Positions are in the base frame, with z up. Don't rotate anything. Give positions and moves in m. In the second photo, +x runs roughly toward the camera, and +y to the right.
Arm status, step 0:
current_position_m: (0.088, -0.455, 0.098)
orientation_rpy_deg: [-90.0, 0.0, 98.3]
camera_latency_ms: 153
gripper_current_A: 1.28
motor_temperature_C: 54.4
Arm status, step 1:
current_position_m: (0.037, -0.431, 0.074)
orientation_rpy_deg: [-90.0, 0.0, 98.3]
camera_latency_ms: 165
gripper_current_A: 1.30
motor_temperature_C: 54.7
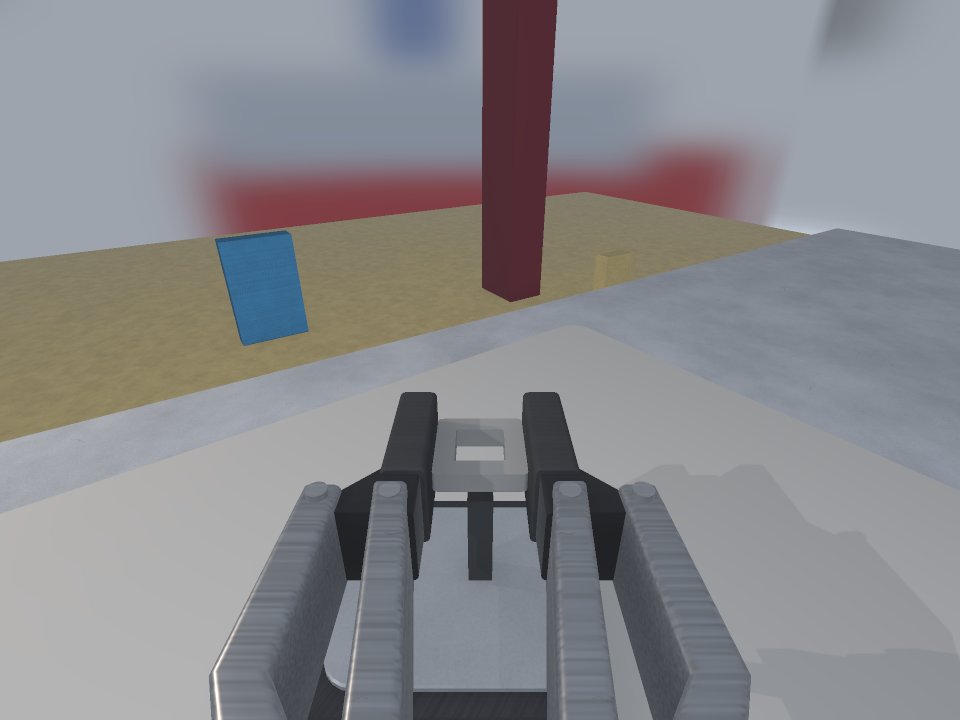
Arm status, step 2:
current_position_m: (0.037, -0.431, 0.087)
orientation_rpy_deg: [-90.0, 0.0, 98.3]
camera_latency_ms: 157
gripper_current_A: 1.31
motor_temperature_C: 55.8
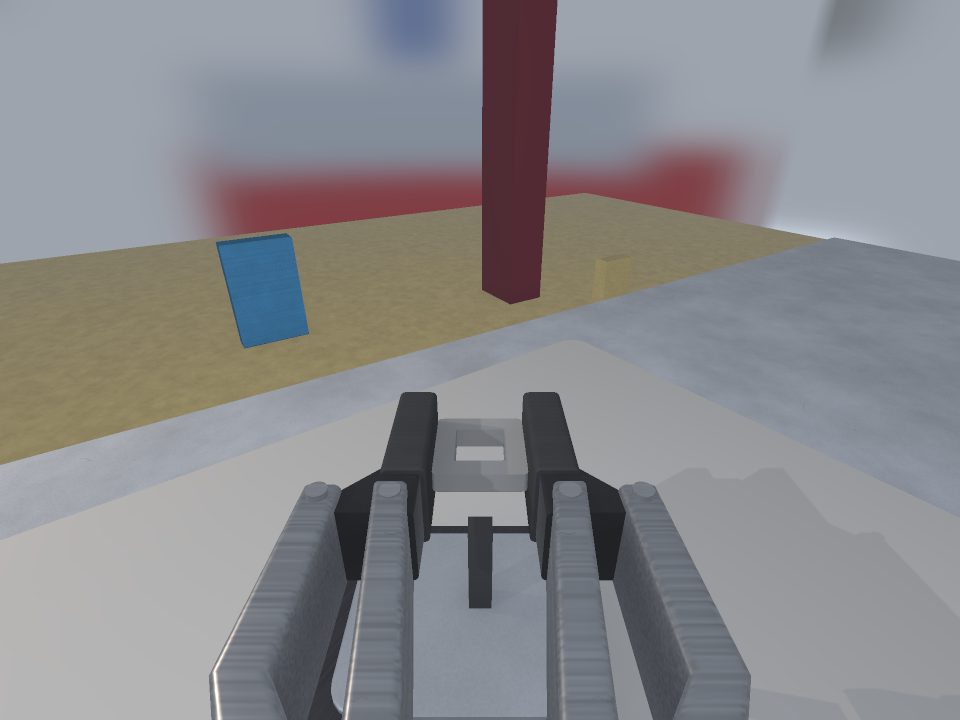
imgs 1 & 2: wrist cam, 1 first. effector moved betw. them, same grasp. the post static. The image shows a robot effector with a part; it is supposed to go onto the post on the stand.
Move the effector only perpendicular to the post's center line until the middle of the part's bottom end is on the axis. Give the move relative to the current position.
(0.002, 0.000, 0.000)
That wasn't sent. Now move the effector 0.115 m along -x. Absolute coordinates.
(-0.078, -0.431, 0.087)
